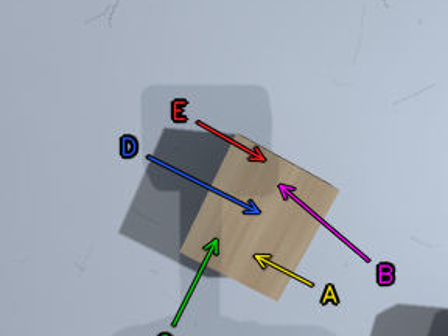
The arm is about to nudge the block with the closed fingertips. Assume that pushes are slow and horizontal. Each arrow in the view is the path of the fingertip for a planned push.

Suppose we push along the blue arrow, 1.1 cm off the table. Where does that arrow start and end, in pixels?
From (148, 156) to (258, 212)

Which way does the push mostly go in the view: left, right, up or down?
right

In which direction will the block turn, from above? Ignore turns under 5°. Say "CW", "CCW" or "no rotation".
no rotation
